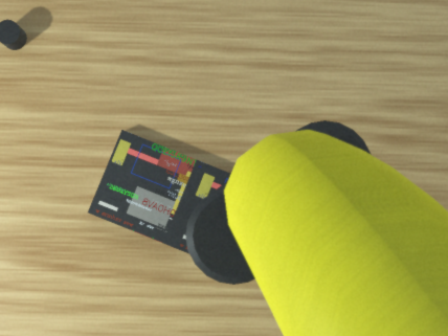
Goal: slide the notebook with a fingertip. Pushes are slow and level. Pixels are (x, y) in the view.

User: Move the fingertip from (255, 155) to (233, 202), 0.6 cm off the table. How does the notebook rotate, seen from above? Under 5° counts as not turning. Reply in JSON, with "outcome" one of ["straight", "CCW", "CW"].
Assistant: {"outcome": "CW"}
